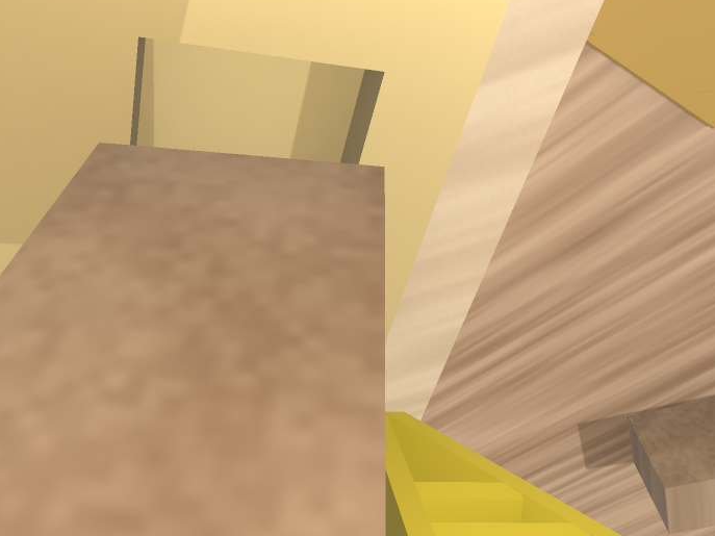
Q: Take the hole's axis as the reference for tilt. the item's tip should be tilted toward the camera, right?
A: yes
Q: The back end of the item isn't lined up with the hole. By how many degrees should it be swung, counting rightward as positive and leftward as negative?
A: +9°
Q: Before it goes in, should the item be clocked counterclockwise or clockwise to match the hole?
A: clockwise
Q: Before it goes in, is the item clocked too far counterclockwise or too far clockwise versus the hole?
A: counterclockwise
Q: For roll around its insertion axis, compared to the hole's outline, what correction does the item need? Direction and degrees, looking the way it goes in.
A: Clockwise 9°
